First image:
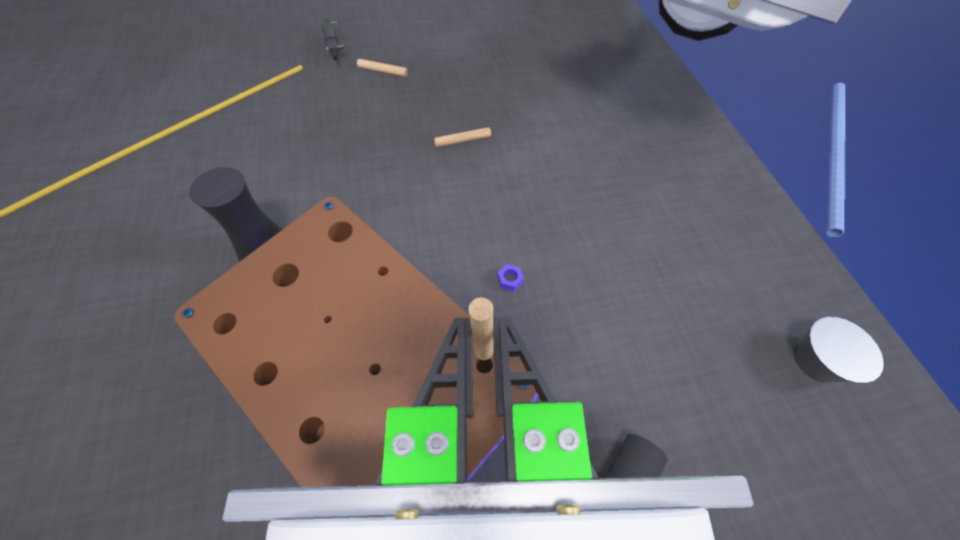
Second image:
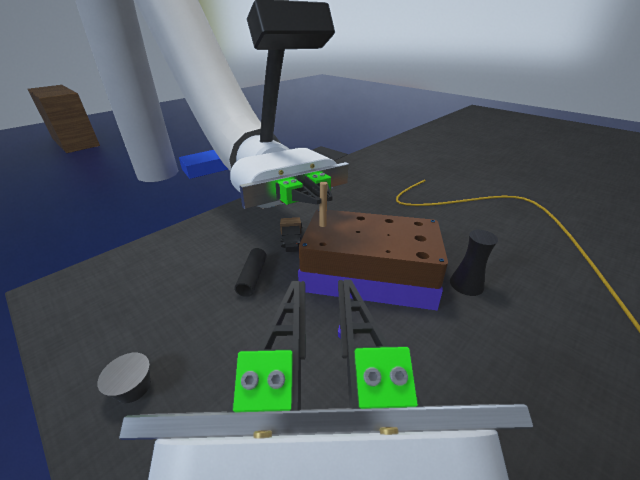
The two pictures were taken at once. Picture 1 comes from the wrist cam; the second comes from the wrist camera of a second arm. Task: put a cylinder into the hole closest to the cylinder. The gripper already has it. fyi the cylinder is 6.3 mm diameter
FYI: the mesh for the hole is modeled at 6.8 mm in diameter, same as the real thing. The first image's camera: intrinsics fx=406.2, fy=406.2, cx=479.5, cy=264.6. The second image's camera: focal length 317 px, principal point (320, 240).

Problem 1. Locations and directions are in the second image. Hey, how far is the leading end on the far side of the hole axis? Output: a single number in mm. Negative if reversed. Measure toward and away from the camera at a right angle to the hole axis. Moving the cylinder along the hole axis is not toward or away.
-0.1
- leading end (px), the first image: (483, 350)
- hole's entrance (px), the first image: (484, 364)
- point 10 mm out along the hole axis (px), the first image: (484, 358)
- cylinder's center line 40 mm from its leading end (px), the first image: (481, 309)
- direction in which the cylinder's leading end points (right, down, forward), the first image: [0.03, 0.46, 0.89]
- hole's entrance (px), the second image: (322, 244)
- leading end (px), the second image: (322, 225)
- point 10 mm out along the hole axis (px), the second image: (322, 235)
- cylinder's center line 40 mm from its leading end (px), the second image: (323, 183)
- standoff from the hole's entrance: 20.4 mm
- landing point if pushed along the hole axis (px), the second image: (322, 244)
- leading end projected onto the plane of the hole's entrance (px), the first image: (484, 364)

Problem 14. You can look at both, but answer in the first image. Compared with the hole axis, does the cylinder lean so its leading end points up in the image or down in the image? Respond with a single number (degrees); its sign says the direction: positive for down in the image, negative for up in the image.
0
